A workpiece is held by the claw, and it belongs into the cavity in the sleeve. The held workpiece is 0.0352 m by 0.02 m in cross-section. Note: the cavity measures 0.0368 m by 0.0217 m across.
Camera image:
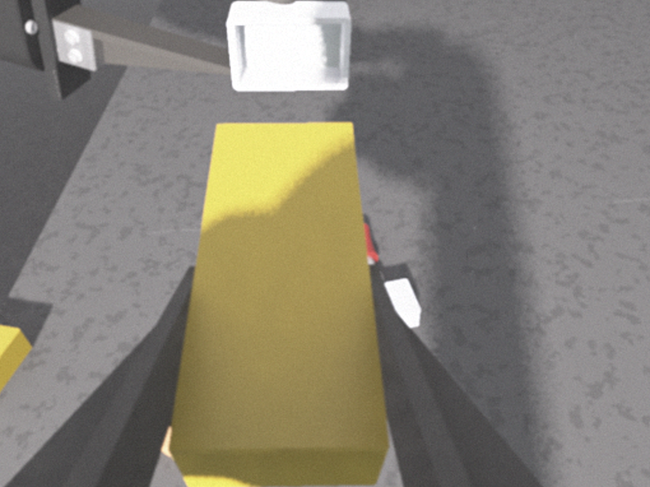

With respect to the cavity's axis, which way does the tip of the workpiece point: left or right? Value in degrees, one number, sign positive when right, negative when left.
0
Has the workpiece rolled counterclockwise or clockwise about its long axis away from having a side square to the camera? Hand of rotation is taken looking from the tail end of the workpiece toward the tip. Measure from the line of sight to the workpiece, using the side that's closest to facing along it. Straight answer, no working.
Counterclockwise
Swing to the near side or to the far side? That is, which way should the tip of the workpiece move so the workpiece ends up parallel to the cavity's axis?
Far side
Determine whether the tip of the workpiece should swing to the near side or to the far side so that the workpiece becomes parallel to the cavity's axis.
Far side
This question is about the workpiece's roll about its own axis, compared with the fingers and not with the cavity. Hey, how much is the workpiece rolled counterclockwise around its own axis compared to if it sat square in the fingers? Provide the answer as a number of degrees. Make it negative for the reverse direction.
0
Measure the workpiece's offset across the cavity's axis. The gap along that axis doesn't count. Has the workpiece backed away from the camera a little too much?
Yes
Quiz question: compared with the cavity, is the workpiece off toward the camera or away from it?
Away from it
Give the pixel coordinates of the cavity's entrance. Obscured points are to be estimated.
(290, 55)
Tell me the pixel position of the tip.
(285, 151)
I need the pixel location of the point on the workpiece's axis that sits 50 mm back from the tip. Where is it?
(283, 307)
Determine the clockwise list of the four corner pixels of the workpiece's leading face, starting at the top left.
(219, 124), (349, 123), (345, 175), (227, 176)
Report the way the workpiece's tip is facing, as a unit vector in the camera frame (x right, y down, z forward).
[-0.02, -0.74, 0.67]
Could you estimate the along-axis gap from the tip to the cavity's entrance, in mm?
51.4 mm
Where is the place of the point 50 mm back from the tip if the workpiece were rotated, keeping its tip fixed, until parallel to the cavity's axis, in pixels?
(282, 287)
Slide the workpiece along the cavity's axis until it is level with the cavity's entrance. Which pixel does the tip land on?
(287, 69)
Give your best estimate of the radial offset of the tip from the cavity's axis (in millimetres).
5.2 mm
